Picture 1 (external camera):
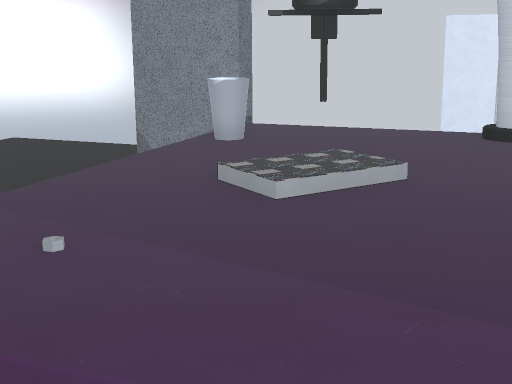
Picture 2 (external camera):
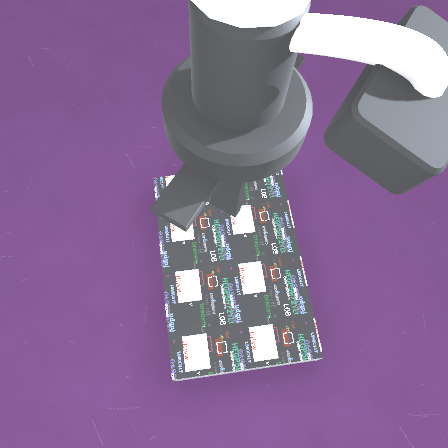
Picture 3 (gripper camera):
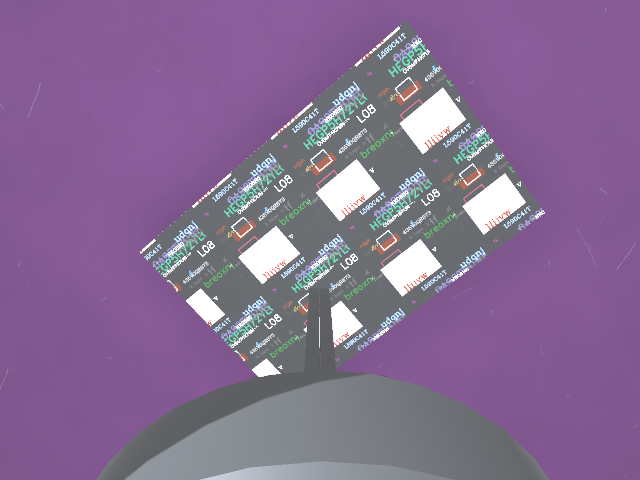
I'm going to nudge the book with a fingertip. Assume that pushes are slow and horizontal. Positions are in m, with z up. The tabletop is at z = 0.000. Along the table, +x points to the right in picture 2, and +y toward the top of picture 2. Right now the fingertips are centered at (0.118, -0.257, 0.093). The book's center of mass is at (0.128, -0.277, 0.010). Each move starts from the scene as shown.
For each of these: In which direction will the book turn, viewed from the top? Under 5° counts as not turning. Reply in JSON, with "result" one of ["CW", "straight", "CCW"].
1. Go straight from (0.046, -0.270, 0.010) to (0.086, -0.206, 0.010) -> {"result": "CW"}
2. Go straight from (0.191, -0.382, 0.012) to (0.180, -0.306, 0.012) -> {"result": "CCW"}
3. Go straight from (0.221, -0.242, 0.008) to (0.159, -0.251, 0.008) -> {"result": "CCW"}
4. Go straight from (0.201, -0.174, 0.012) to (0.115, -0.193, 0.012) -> {"result": "CCW"}
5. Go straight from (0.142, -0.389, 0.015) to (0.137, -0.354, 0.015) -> {"result": "straight"}
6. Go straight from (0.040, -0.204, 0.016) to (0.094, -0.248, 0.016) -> {"result": "CW"}
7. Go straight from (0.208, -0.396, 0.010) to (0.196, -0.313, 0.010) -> {"result": "CCW"}
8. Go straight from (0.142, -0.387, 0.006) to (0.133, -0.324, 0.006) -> {"result": "straight"}
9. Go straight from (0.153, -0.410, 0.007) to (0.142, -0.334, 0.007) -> {"result": "straight"}
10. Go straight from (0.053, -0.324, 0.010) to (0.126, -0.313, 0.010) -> {"result": "CCW"}
